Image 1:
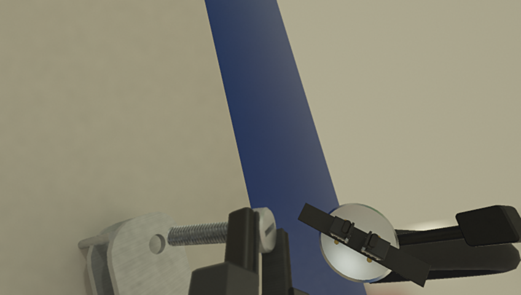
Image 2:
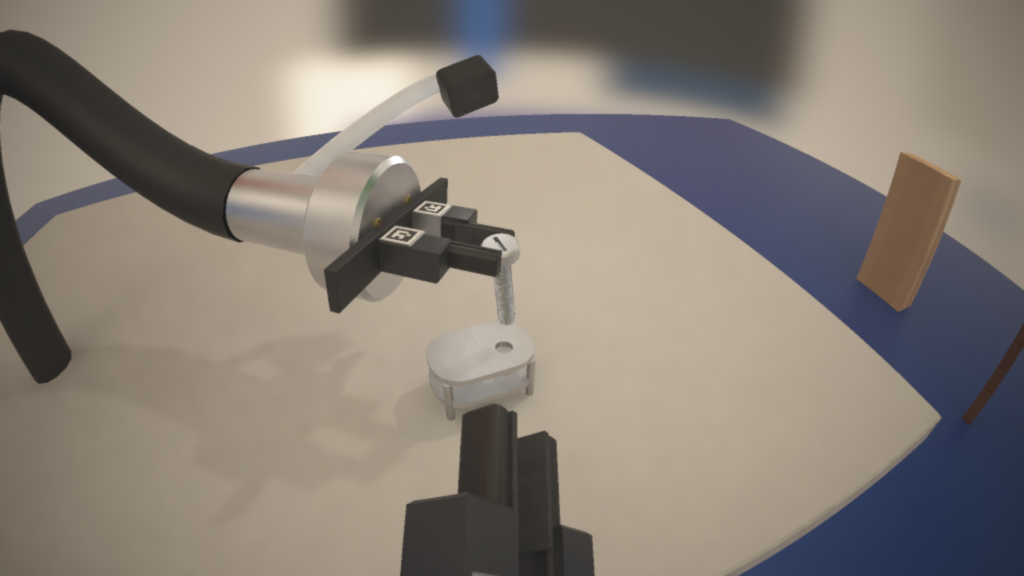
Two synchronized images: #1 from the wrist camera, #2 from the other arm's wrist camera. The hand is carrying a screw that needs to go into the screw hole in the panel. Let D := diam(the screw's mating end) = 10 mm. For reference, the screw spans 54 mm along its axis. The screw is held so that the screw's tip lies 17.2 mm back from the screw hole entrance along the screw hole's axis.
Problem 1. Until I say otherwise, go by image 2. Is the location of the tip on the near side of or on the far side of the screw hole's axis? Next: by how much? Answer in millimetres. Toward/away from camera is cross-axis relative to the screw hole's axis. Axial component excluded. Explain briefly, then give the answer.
Image 2: tip at [506, 319], screw hole at [503, 347]
Image 1: tip at [172, 236], screw hole at [157, 243]
Let g be the gap along the axis, d the offset away from image 2's camera, and s the offset to the right in image 2
s ≈ 1.4 mm
In image 2 it looks 15.7 mm out along the axis: 0.75 g + 0.66 d = 15.7
In image 1 it looks 7.4 mm out along the axis: 0.61 g - 0.78 d + 0.17 s = 7.4
Solving: g = 17.2 mm, d = 4.3 mm
So: 4.3 mm to the far side
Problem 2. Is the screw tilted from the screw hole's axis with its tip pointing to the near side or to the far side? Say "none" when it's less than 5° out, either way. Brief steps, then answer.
Tip at [506, 319]
50 mm back along its center line: [500, 250]
If it were straight, that would be at [508, 241]
The difference has a component of 7.6 px to the near side
At about 0.96 px/mm, that's 7.6 / 0.96 = 7.9 mm
Its rear end leans asin(7.9 / 50) = 9° that way, so its tip points to the far side
So: Far side
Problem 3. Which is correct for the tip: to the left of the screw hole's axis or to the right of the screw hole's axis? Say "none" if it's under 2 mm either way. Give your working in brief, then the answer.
Tip at [506, 319], screw hole at [503, 347]
Gap along the axis ≈ 17.2 mm
Pushed straight in, it lands at [506, 342]
Its miss has a component of 2.4 px right
Scale that way ≈ 1.71 px/mm
Offset = 2.4 / 1.71 = 1.4 mm
So: none
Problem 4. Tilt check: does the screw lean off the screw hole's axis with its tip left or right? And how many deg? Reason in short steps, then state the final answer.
Tip at [506, 319]
50 mm back along its center line: [500, 250]
If it were straight, that would be at [508, 241]
The difference has a component of 7.5 px left
At about 2.0 px/mm, that's 7.5 / 2.0 = 3.8 mm
Its rear end leans asin(3.8 / 50) = 4° that way, so its tip points right
So: 4° right
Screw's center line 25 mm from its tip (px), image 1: [214, 233]
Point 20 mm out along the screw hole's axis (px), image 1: [182, 238]
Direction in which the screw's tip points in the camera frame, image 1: [-0.92, 0.18, 0.34]
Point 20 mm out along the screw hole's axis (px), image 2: [504, 320]
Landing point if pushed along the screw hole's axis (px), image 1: [151, 240]
